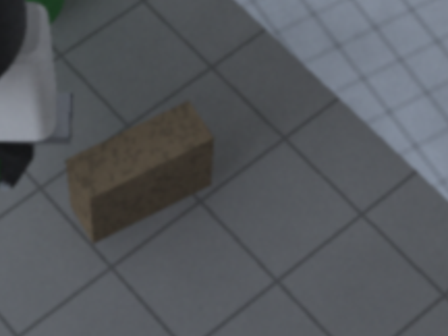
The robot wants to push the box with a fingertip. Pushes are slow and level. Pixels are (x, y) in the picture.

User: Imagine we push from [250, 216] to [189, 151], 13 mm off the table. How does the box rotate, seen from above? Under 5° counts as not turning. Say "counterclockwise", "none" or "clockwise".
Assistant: counterclockwise
